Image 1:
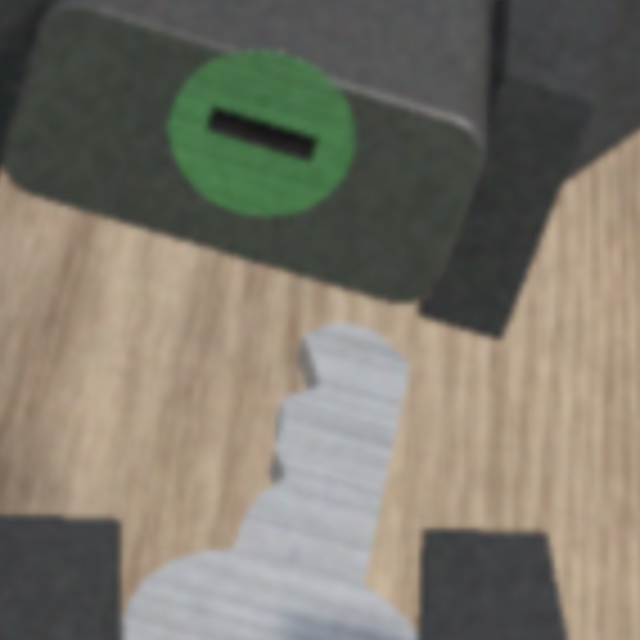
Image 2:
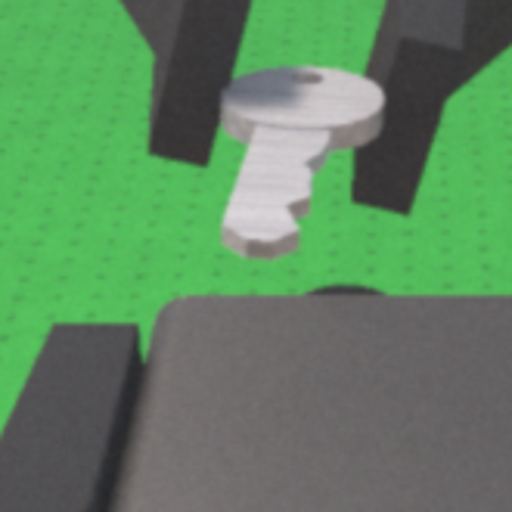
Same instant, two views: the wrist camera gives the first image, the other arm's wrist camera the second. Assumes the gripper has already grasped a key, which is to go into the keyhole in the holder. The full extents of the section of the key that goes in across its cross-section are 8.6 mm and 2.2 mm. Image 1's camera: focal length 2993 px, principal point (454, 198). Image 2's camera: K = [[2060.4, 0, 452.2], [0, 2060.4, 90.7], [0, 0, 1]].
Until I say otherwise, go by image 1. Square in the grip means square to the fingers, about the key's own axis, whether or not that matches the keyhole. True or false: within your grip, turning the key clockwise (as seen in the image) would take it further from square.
True
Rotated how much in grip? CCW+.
-13°
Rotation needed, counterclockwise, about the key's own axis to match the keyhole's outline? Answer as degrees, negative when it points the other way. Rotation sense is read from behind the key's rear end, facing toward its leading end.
-3
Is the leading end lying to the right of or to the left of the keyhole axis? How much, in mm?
9.6 mm right
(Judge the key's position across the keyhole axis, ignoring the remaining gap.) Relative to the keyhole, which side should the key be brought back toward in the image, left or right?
Left
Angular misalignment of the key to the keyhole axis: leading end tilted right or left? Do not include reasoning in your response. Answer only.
right
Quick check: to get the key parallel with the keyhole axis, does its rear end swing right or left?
right
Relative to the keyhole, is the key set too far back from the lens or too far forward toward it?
Too far back from the lens, 3.7 mm.
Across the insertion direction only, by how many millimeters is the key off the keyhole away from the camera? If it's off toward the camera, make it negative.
+3.7 mm
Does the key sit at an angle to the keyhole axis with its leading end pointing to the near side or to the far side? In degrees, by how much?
4 degrees to the near side
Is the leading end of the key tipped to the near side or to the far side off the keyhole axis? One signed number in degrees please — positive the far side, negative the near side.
-4
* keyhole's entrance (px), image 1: (262, 133)
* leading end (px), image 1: (353, 338)
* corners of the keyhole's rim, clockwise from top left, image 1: (212, 104), (320, 137), (311, 163), (204, 130)
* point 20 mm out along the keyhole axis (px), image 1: (235, 251)
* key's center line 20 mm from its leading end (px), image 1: (314, 497)
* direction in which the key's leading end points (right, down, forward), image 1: [0.10, -0.49, 0.86]
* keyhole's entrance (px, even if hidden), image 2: (346, 352)
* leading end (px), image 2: (259, 249)
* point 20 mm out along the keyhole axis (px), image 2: (356, 244)
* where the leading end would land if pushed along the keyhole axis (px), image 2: (238, 374)
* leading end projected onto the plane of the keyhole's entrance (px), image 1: (373, 195)
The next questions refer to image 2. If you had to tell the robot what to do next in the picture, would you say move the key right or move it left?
I'd say move it right.
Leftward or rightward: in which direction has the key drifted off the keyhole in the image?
Leftward
